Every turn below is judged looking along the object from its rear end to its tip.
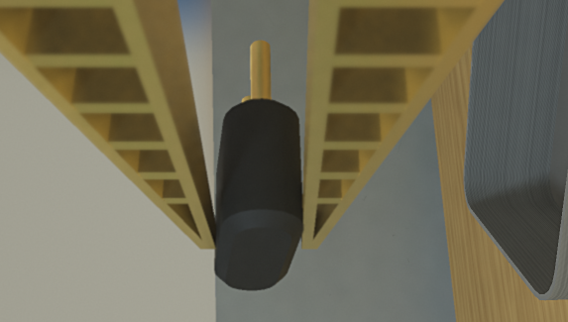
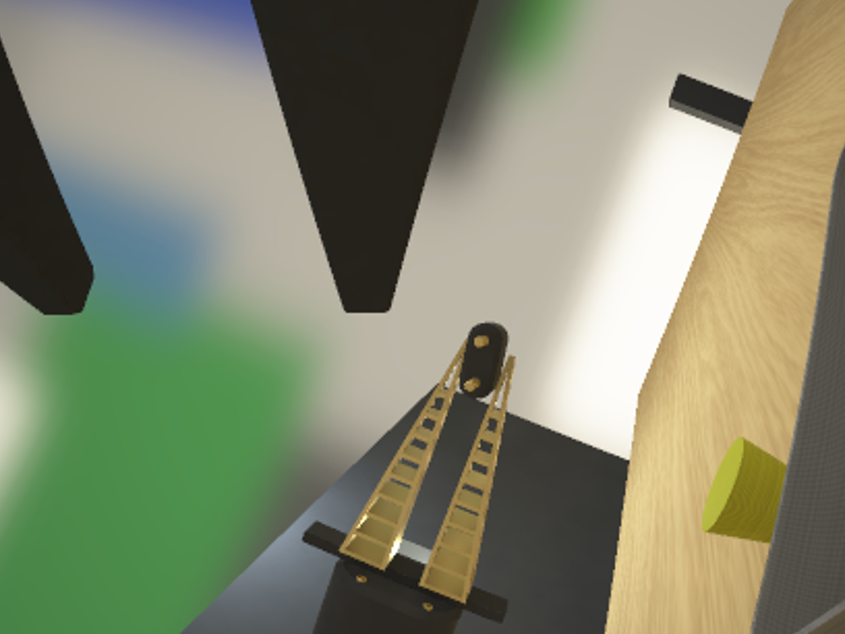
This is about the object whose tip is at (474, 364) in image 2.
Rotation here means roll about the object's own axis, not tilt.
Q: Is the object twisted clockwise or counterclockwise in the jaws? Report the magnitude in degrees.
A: 9° clockwise
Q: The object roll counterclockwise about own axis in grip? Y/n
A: No
